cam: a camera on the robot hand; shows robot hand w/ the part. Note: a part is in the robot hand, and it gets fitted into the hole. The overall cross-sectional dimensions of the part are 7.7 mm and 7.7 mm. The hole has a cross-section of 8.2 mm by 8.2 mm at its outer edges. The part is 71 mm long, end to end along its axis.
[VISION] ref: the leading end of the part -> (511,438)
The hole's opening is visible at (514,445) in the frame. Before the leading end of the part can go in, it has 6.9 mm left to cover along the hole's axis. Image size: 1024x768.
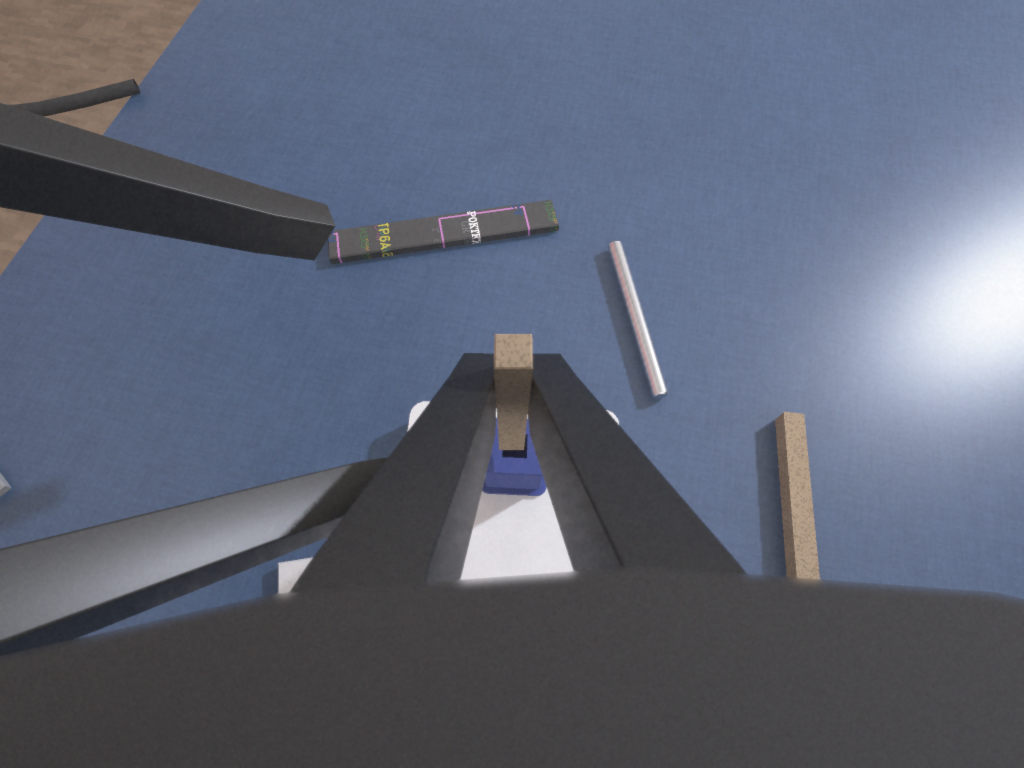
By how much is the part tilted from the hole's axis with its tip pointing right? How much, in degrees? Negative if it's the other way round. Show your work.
Tip at (511,438)
50 mm back along its center line: (512,384)
If it were straight, that would be at (513,366)
The difference has a component of 0.1 px right
At about 4.28 px/mm, that's 0.1 / 4.28 = 0.0 mm
Its top leans asin(0.0 / 50) = 0° that way
So: 0
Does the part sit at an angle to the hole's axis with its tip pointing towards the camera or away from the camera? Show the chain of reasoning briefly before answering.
If it were straight, the part would be seen about 20° from end-on
It's seen about 14° from end-on
Its top leans 20 - 14 = 6° towards the camera, so its tip points away from the camera
So: Away
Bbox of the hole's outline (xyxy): [501, 433, 527, 458]
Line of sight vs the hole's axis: 19°
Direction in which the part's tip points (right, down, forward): [-0.01, 0.32, 0.95]
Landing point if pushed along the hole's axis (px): (511,445)
